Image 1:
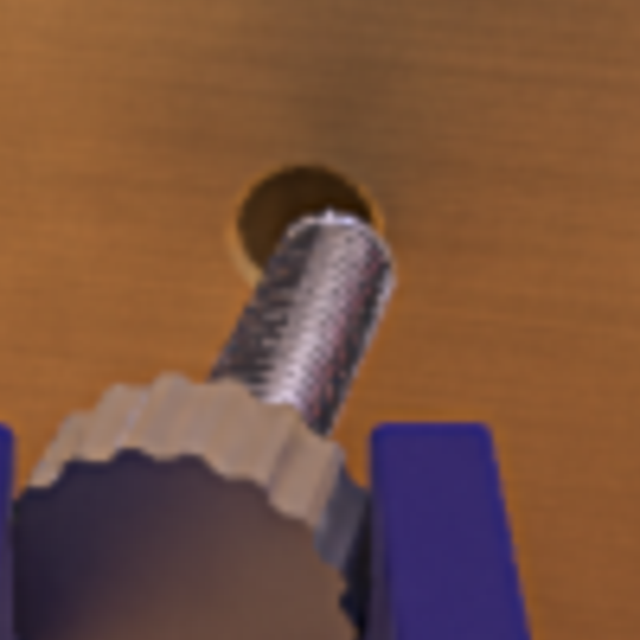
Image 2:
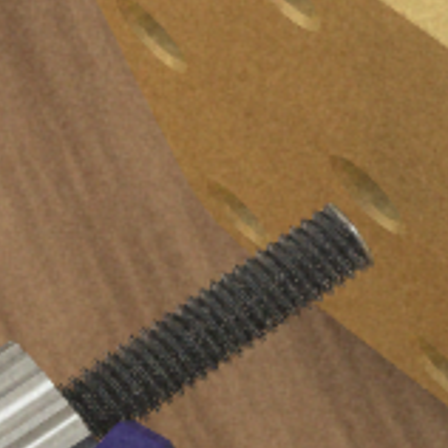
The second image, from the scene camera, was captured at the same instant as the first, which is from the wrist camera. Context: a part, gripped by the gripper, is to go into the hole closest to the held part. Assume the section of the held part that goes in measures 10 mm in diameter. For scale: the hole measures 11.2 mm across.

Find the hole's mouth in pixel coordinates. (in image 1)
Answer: (304, 234)

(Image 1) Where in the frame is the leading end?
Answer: (336, 267)

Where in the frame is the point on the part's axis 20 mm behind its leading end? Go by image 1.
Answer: (275, 392)

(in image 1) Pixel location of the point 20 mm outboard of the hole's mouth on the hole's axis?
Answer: (279, 360)

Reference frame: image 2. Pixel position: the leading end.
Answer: (352, 233)

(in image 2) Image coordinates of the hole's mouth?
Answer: (367, 194)

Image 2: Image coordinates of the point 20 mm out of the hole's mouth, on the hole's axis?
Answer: (241, 302)

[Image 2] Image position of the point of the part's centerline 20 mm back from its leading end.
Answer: (210, 329)

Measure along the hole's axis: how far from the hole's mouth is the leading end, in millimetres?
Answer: 5.0 mm

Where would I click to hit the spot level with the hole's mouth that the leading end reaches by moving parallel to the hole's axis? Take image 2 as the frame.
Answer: (383, 206)

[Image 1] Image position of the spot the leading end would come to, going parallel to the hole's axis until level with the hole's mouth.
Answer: (341, 237)

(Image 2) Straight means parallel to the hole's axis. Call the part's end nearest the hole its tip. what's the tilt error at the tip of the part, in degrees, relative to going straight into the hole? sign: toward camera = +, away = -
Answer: +5°

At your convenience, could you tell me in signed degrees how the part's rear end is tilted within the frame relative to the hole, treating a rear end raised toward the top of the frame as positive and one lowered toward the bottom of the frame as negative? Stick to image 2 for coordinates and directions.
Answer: +6°

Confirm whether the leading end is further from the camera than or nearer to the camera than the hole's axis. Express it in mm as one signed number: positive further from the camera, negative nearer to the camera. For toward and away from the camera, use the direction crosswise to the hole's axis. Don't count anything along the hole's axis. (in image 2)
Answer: -1.8

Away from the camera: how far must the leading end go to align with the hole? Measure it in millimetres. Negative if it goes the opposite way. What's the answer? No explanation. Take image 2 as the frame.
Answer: +1.8

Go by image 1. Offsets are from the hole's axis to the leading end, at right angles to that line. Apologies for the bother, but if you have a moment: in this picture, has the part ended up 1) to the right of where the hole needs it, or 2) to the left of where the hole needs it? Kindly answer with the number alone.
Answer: 1

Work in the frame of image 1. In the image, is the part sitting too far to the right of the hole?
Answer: Yes
